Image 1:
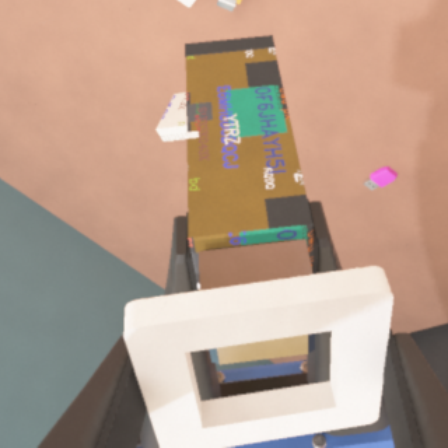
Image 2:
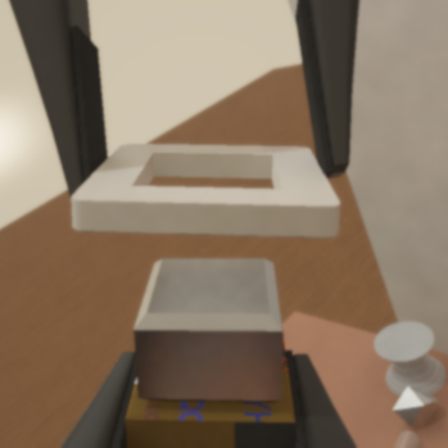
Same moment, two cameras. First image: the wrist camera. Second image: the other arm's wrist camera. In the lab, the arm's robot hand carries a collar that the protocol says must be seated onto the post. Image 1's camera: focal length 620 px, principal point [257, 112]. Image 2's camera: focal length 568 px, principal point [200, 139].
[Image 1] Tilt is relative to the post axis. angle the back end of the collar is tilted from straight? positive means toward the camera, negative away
+2°

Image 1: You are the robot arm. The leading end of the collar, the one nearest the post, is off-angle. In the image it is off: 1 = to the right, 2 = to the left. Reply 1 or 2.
2

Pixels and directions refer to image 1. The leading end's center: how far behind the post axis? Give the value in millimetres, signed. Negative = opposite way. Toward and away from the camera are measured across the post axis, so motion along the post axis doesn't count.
-14.1
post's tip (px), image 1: [261, 335]
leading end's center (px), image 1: [262, 354]
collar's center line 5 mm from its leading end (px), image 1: [266, 379]
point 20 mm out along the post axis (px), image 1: [272, 425]
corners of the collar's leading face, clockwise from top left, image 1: [123, 300], [384, 263], [370, 397], [163, 429]
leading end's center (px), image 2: [209, 195]
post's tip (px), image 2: [210, 283]
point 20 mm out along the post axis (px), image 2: [207, 182]
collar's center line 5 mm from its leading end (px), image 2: [209, 171]
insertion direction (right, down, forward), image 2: [0.03, 0.97, 0.24]
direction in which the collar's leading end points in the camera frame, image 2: [0.00, 0.98, 0.20]
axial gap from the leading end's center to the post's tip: 12.6 mm
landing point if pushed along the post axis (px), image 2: [211, 251]
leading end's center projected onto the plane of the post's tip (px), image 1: [256, 299]

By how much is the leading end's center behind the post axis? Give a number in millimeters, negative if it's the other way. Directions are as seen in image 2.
14.1
